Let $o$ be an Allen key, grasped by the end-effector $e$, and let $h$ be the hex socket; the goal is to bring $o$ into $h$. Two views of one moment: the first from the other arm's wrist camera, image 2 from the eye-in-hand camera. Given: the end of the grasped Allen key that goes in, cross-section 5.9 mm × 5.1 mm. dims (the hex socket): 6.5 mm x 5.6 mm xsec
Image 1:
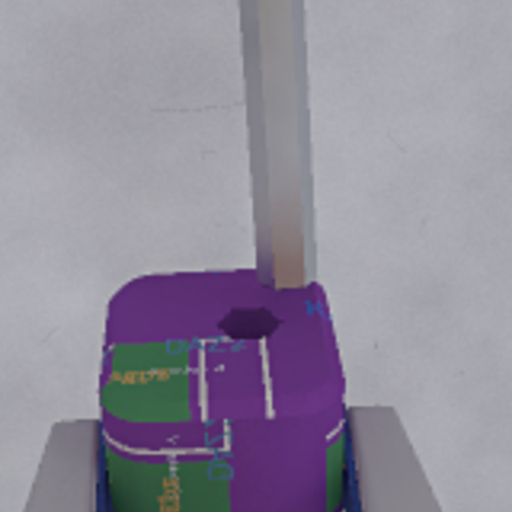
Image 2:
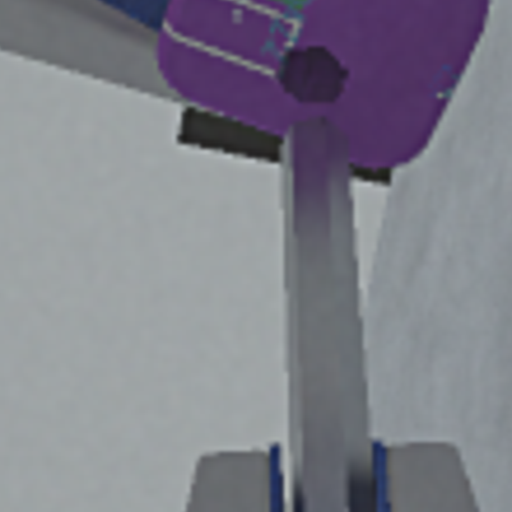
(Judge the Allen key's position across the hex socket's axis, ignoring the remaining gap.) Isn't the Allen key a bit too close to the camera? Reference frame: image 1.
No

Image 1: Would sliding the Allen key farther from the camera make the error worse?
Yes

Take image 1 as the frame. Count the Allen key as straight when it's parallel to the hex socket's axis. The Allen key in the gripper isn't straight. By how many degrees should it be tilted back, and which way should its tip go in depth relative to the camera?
12.4°, tip away from the camera

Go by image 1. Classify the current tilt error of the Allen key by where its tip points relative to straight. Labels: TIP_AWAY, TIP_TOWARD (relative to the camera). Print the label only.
TIP_TOWARD

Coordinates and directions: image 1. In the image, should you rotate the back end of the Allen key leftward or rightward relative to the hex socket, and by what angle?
Rightward, 2.2°

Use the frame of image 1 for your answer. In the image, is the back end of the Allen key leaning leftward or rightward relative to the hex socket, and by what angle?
Leftward, 2.2°

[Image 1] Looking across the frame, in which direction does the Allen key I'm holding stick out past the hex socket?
To the right.

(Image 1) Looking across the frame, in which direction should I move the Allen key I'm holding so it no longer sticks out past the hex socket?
To the left.
